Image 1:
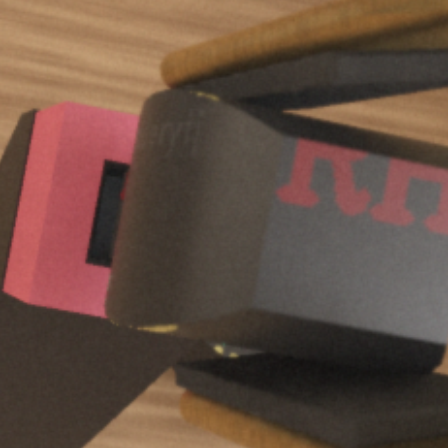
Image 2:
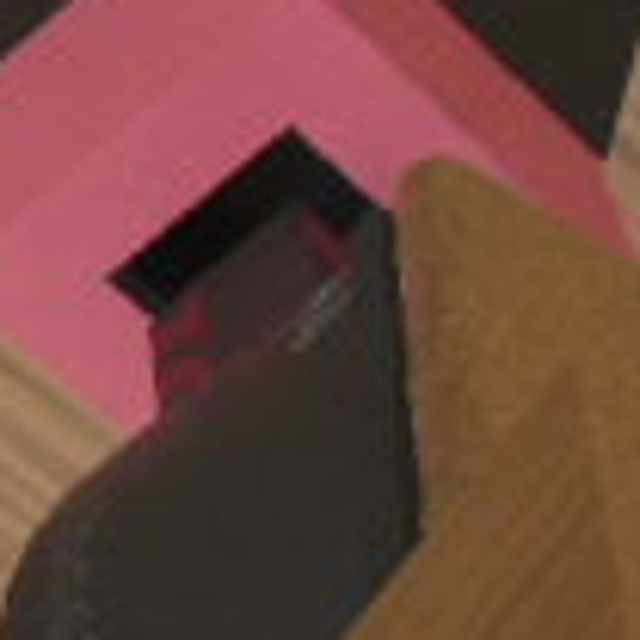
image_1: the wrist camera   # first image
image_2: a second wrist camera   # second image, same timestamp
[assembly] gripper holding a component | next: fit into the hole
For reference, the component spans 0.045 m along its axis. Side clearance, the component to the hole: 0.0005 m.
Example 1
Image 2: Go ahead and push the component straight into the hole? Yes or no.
Yes. It's lined up and straight, so push it straight in.
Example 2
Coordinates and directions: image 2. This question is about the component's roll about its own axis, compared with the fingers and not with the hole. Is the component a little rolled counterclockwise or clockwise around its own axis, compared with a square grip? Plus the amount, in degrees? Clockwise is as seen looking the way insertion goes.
clockwise, 14 deg
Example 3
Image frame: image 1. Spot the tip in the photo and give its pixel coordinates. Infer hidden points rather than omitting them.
x=164, y=225
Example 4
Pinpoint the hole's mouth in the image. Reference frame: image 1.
x=163, y=224
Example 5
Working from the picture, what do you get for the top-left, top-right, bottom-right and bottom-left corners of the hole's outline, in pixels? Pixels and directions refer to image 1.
x=110, y=167, x=232, y=191, x=216, y=281, x=93, y=257
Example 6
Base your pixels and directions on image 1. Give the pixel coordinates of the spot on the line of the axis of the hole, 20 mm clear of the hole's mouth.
x=231, y=229
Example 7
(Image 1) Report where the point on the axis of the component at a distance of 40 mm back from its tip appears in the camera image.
x=335, y=238
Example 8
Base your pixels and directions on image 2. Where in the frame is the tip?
x=309, y=302
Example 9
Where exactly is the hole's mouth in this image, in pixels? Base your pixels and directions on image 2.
x=308, y=301
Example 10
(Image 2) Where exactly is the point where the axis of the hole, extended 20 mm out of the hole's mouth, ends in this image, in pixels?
x=362, y=551
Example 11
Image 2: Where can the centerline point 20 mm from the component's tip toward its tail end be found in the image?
x=362, y=551
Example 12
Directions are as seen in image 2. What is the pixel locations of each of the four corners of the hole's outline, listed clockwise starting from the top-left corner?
x=127, y=278, x=288, y=144, x=484, y=323, x=327, y=449
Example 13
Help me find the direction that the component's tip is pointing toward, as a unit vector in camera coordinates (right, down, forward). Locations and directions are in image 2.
[-0.13, -0.39, 0.91]
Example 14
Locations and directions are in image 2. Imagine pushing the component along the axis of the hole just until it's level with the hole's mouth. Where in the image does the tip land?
x=309, y=300
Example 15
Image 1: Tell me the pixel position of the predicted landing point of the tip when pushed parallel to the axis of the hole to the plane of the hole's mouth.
x=163, y=225
